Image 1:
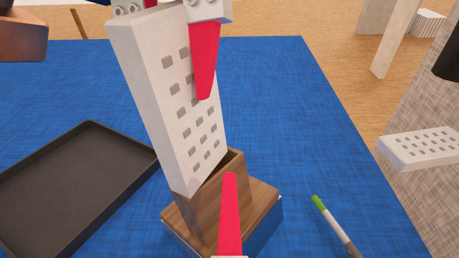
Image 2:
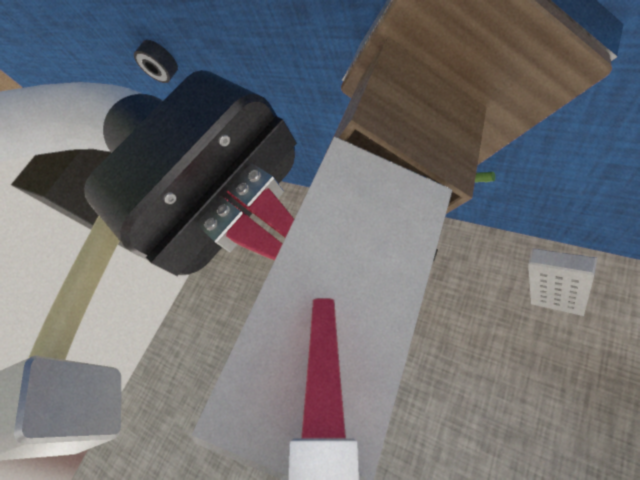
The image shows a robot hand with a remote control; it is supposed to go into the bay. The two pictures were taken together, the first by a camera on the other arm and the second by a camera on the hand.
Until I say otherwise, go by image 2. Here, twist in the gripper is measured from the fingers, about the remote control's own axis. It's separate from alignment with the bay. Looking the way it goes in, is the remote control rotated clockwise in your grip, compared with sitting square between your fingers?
Yes
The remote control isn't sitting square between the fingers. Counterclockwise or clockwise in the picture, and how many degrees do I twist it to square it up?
Counterclockwise, 13.5°
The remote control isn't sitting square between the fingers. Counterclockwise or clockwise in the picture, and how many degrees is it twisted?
Clockwise, 13.5°
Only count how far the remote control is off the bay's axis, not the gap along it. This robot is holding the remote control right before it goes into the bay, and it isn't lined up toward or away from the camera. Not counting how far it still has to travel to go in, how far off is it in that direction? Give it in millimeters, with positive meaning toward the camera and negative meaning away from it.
+2 mm
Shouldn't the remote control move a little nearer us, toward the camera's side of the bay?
No
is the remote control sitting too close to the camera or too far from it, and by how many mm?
too close to the camera, 2 mm
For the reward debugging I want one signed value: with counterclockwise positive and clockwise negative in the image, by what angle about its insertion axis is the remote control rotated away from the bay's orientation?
11.8°
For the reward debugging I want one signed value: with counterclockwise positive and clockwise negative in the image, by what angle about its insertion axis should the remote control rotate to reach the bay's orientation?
-11.8°
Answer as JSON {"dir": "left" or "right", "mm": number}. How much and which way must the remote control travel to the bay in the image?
{"dir": "right", "mm": 3}
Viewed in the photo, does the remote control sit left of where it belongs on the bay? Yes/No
Yes
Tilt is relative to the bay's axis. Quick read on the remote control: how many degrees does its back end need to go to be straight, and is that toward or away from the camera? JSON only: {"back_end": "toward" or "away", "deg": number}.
{"back_end": "toward", "deg": 5.1}
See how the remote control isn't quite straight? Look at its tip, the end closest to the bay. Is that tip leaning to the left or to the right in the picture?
Right
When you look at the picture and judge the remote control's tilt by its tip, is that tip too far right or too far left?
The tip is too far right.
